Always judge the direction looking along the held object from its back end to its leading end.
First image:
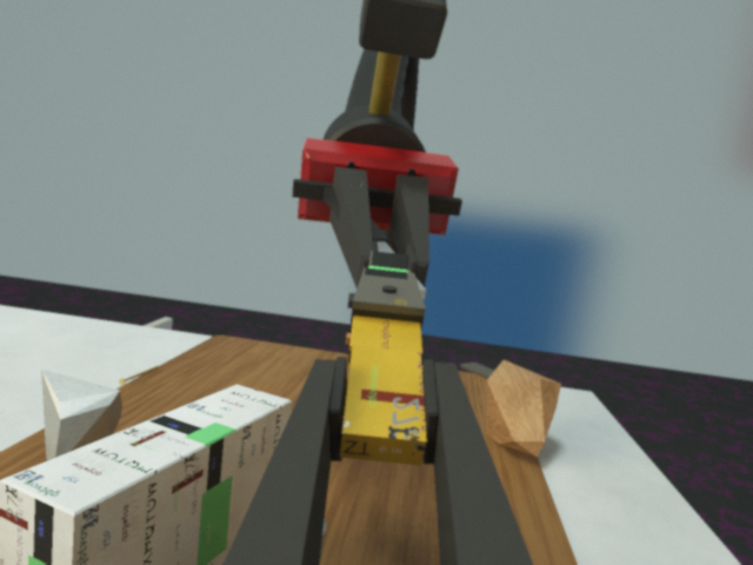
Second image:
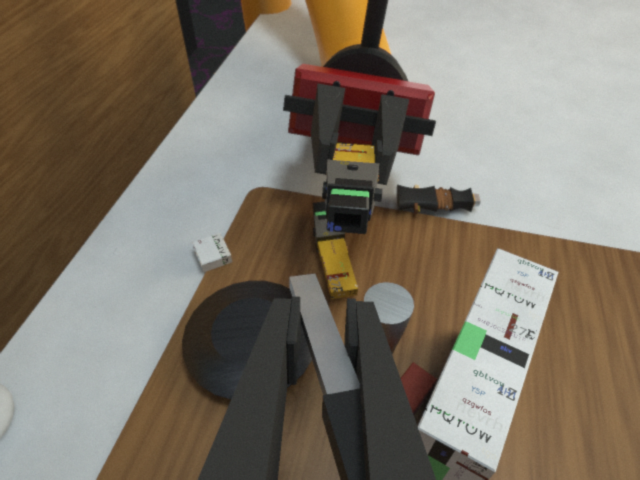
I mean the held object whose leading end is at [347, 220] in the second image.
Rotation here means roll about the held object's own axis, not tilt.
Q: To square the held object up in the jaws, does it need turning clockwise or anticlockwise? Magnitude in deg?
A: anticlockwise, 6°
